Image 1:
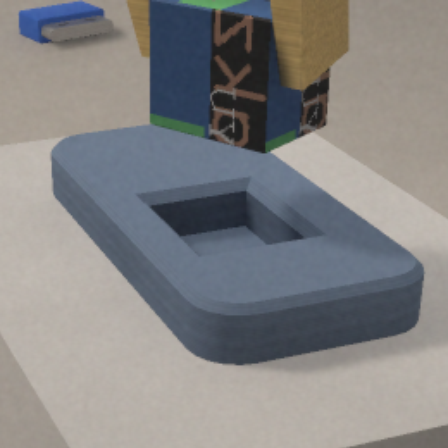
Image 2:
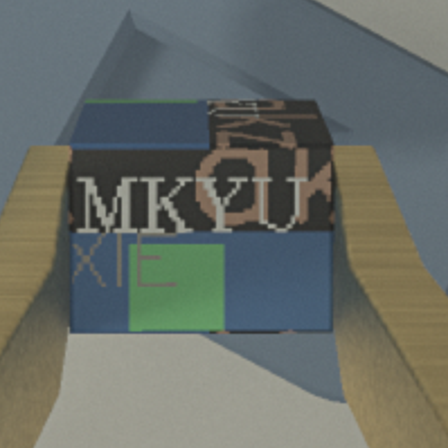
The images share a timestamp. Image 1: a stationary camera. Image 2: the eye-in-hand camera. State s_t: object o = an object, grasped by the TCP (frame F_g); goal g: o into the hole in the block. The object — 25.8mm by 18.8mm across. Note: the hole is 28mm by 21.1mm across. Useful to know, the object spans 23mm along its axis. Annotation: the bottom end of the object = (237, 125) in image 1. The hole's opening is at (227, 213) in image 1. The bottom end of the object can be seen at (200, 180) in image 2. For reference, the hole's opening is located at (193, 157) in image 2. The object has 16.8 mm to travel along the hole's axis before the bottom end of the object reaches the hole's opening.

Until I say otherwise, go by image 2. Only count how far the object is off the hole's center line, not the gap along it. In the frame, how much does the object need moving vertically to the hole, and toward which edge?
1.3 mm, toward the bottom edge
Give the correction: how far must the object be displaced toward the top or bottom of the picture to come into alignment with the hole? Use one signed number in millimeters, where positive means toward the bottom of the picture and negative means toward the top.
+1.3 mm
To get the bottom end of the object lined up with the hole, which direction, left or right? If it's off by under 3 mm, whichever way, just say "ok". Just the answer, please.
ok
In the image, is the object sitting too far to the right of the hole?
Yes
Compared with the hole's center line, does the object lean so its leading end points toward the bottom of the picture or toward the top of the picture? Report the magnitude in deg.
0.0 degrees
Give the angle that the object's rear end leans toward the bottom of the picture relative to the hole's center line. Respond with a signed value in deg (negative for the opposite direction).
0.0
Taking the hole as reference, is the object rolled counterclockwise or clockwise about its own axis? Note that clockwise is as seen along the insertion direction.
Counterclockwise
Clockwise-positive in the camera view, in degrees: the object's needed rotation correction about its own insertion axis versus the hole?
28.7°
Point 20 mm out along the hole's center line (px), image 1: (230, 109)
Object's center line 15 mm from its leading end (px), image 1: (240, 42)
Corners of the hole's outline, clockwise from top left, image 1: (148, 196), (246, 181), (311, 232), (205, 250)
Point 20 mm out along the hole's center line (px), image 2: (193, 199)
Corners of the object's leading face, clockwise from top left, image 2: (86, 98), (314, 98), (314, 262), (86, 262)
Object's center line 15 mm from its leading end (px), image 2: (201, 217)
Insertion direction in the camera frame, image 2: [-0.01, -0.05, 1.00]
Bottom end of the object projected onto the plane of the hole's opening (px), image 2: (199, 146)
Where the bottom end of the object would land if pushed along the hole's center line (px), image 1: (234, 212)
